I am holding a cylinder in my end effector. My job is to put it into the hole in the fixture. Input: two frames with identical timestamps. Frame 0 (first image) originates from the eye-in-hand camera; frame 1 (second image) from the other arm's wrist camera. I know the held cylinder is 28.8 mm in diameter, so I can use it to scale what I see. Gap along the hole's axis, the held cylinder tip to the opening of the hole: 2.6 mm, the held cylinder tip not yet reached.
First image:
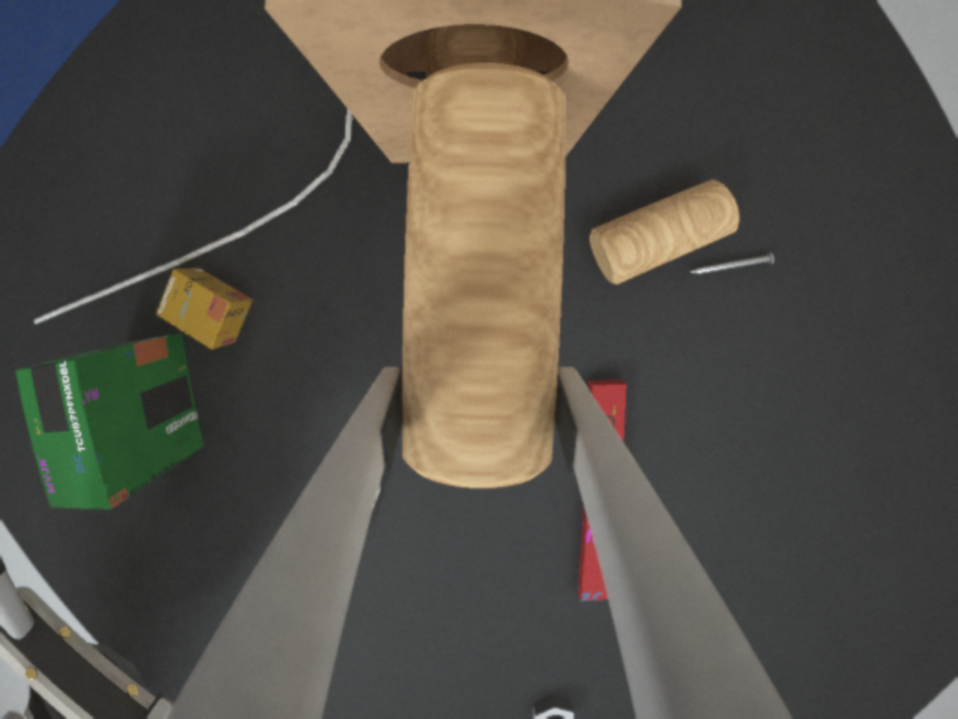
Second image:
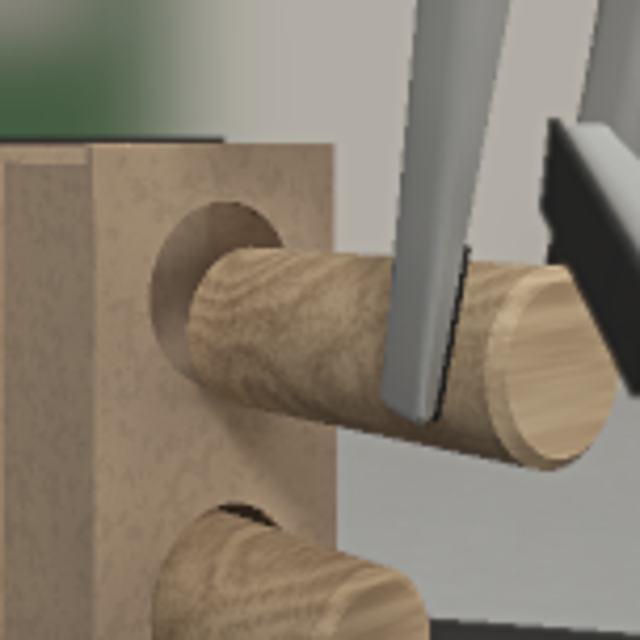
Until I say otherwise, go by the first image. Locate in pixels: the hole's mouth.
(474, 65)

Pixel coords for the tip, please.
(489, 88)

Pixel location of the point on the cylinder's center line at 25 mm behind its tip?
(485, 214)

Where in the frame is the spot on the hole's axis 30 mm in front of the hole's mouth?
(473, 225)

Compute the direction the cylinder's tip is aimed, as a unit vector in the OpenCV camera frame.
[0.03, -0.99, -0.14]

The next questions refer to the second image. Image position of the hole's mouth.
(223, 293)

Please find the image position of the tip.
(244, 325)

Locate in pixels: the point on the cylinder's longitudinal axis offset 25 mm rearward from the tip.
(336, 337)

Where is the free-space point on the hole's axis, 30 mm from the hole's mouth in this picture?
(337, 308)

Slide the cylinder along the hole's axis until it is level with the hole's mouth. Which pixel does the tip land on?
(235, 323)

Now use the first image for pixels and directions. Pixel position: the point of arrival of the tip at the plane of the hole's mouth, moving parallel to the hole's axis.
(489, 76)

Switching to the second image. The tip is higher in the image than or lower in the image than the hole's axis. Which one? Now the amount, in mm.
5 mm lower

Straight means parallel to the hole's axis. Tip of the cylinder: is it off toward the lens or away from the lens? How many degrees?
Away from the lens, 2°

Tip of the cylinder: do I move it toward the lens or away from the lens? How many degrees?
Toward the lens, 2°

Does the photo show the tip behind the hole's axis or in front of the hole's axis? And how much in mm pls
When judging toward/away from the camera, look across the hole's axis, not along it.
4 mm behind

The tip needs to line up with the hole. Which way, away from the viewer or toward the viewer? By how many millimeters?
4 mm toward

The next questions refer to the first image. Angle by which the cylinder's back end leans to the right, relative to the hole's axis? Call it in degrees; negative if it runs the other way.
-2

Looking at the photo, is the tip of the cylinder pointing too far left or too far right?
It's pointing too far right.
